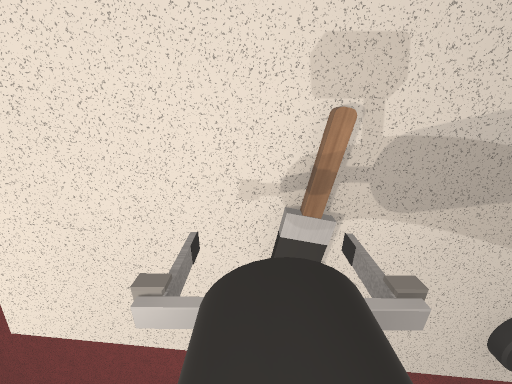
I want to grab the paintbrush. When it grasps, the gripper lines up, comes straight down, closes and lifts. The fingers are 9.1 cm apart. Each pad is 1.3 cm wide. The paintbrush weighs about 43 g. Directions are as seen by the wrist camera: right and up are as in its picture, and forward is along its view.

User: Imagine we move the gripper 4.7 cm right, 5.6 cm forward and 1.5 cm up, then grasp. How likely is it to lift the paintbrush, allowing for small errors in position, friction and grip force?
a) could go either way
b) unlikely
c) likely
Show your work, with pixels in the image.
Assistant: Open fingertips: (268, 209) and (369, 210)
Their height above the table: 1.5 cm
Way in: clear.
Between the pads: nothing. They close 0.2 cm short of it.
Answer: b
